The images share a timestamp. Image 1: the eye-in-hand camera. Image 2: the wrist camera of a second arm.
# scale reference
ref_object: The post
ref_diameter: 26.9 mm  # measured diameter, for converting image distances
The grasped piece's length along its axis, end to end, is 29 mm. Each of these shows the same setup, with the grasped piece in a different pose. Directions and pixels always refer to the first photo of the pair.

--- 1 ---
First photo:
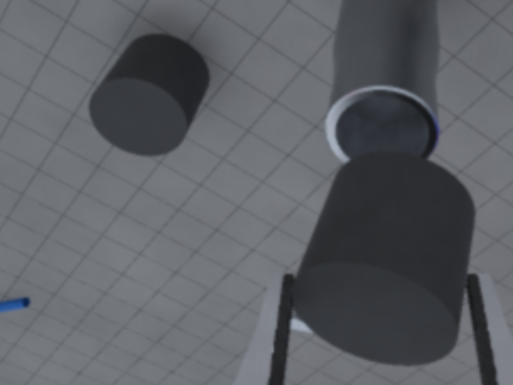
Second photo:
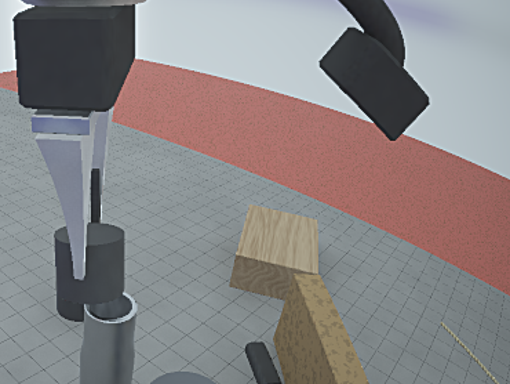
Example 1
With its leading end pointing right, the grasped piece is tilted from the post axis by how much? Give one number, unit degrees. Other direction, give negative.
11.2
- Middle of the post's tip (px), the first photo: (381, 134)
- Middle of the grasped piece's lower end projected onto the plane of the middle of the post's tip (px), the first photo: (402, 166)

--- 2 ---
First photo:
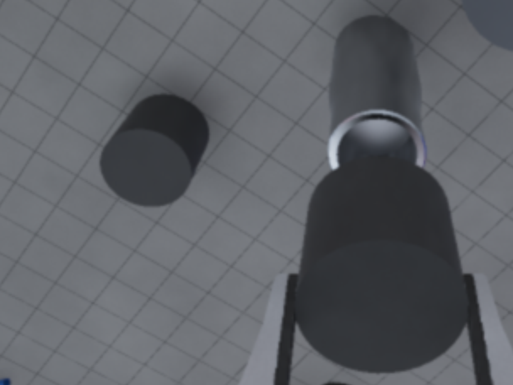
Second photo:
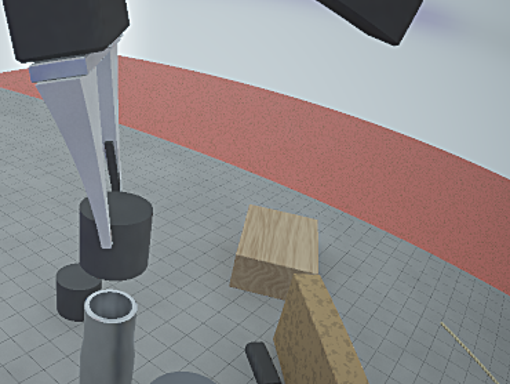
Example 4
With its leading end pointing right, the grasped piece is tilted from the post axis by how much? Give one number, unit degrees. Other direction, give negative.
0.0
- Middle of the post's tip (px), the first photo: (376, 155)
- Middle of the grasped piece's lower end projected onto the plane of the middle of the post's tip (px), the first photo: (376, 155)

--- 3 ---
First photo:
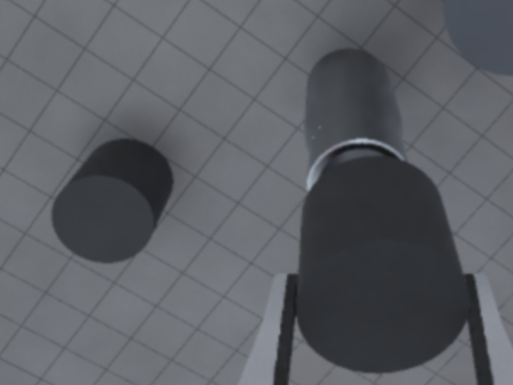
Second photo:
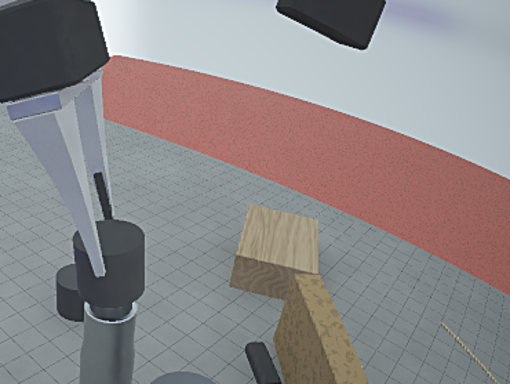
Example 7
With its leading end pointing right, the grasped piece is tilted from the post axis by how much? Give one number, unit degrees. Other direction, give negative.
1.0
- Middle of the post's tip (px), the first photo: (360, 189)
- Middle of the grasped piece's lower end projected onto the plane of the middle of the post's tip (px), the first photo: (368, 189)

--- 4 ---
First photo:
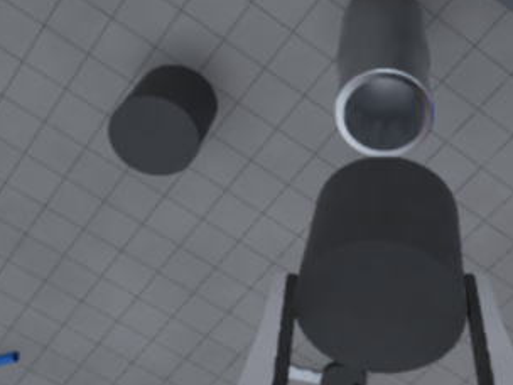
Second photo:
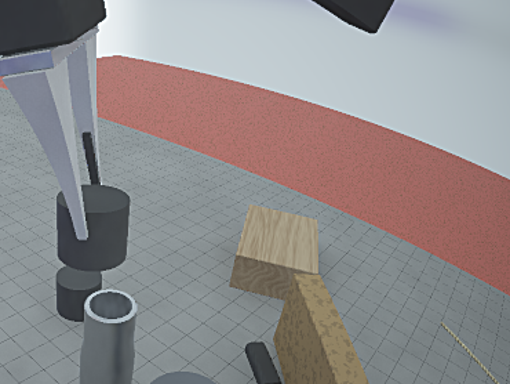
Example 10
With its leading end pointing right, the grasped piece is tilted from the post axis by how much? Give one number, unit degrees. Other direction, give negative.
3.3
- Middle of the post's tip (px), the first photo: (384, 115)
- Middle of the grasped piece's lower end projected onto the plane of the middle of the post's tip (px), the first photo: (385, 149)
